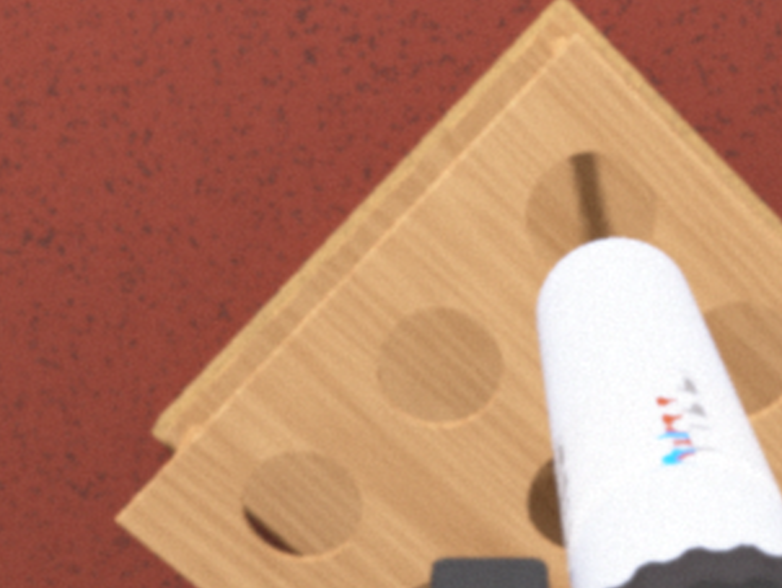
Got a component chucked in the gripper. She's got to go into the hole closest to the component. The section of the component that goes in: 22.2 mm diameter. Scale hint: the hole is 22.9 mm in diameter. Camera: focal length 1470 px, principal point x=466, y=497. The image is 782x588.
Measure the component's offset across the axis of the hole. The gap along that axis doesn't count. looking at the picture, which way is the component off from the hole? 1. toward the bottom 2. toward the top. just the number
1
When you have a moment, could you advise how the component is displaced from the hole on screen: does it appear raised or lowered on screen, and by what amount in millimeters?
Lowered, 3 mm
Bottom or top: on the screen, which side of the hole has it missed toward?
bottom
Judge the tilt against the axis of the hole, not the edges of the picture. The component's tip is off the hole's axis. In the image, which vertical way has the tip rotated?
Up
